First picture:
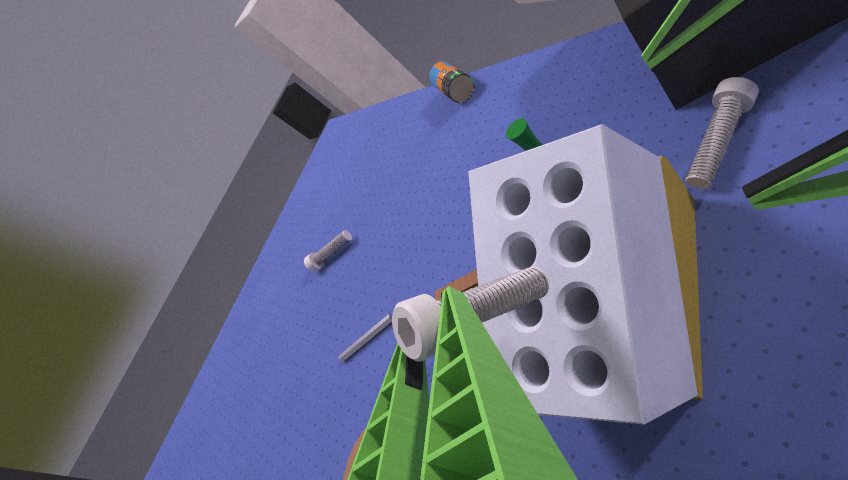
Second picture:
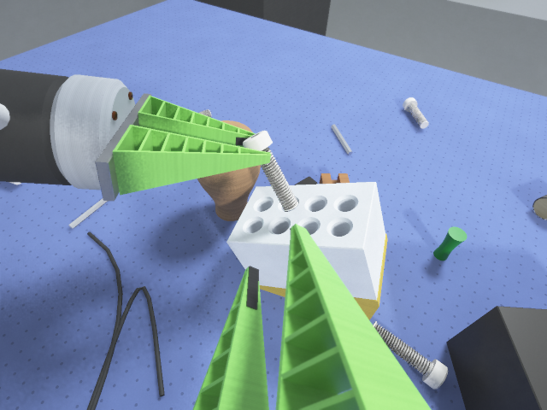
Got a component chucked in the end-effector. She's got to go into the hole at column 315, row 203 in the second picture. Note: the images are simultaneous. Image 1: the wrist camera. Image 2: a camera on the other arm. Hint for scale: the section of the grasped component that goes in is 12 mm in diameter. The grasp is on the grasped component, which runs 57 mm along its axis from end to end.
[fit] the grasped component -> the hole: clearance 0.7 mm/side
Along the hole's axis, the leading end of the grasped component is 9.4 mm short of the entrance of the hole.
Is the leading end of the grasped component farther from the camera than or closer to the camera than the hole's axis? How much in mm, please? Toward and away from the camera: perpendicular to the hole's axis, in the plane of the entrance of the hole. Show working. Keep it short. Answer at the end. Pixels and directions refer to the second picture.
The second picture: tip at x=291, y=206, hole at x=315, y=203
The first picture: tip at x=537, y=281, hole at x=518, y=253
Let g be the gap along the axis, d the offset away from the second picture's camera, and s the offset to the right in the second picture
s ≈ -17.6 mm
In the second picture it looks 3.6 mm out along the axis: 0.75 g + 0.66 d + 0.03 s = 3.6
In the first picture it looks 9.6 mm across the axis (down is positive): 0.69 d - 0.72 s = 9.6
Solving: g = 9.4 mm, d = -4.5 mm
=> closer, 4.5 mm
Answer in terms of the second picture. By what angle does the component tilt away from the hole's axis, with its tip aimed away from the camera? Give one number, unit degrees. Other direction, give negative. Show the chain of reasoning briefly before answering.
If it were straight, the component would be seen about 50° from end-on
It's seen about 70° from end-on
Its rear end leans 70 - 50 = 20° farther from the camera, so its tip points closer to the camera
=> -20
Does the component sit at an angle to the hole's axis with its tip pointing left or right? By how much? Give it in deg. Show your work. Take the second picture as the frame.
Tip at x=291, y=206
50 mm back along its center line: x=258, y=145
If it were straight, that would be at x=267, y=150
The difference has a component of 7.2 px left
At about 1.54 px/mm, that's 7.2 / 1.54 = 4.7 mm
Its rear end leans asin(4.7 / 50) = 5° that way, so its tip points right
=> right, 5°
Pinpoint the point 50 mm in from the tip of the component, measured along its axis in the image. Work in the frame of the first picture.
x=424, y=325
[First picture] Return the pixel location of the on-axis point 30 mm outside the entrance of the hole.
x=471, y=248
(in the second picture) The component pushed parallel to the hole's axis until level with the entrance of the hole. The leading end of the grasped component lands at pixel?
x=295, y=215
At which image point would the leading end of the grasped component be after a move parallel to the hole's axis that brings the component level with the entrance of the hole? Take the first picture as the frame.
x=550, y=282
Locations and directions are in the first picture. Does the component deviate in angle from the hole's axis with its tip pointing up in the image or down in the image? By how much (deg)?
up, 17°
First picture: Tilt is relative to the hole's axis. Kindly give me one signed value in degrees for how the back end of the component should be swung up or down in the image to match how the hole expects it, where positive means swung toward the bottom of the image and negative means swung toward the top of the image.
-17°
